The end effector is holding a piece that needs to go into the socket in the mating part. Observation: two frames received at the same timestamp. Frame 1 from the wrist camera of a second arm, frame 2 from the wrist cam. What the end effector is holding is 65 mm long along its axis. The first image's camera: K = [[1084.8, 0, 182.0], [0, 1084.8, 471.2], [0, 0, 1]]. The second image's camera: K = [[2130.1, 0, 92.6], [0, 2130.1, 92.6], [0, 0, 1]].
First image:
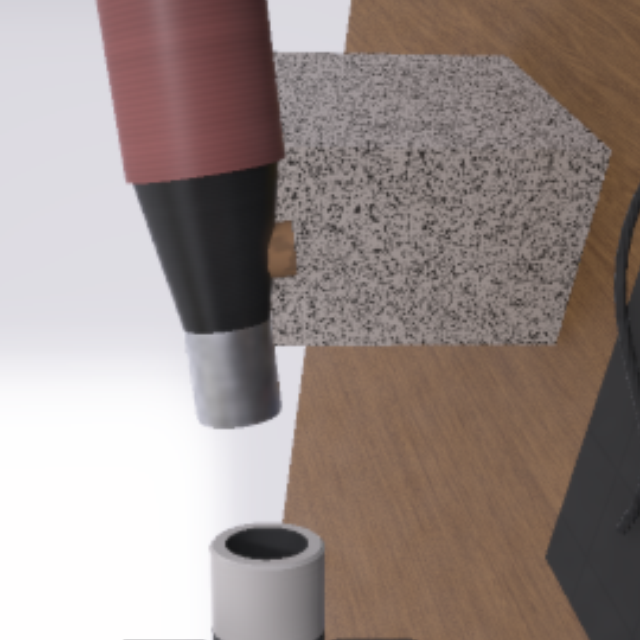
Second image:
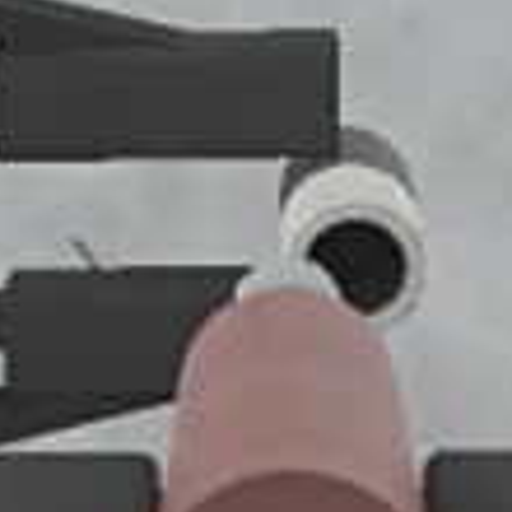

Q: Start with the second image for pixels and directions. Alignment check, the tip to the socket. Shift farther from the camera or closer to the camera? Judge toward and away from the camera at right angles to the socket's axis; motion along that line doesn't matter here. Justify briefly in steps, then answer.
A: The second image: tip at [287, 308], socket at [355, 268]
The first image: tip at [239, 415], socket at [266, 542]
Let g be the gap along the axis, d the offset away from the second image's camera, and s the offset to the right in the second image
s ≈ -6.0 mm
In the second image it looks 2.6 mm out along the axis: 0.33 g + 0.94 d + 0.04 s = 2.6
In the first image it looks 13.0 mm out along the axis: 0.92 g + 0.02 d + 0.39 s = 13.0
Solving: g = 16.7 mm, d = -2.9 mm
Answer: farther
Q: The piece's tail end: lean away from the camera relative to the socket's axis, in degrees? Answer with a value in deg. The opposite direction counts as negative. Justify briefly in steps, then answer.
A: Tip at [287, 308]
30 mm back along its center line: [289, 416]
If it were straight, that would be at [292, 463]
The difference has a component of 46.2 px closer to the camera
At about 13.65 px/mm, that's 46.2 / 13.65 = 3.4 mm
Its tail end leans asin(3.4 / 30) = 7° that way, so its tip points farther from the camera
Answer: -7
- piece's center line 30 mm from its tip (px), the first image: [196, 109]
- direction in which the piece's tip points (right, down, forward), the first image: [0.15, 0.93, 0.32]
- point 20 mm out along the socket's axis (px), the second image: [365, 351]
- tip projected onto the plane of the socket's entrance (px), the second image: [285, 242]
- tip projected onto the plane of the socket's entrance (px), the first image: [243, 565]
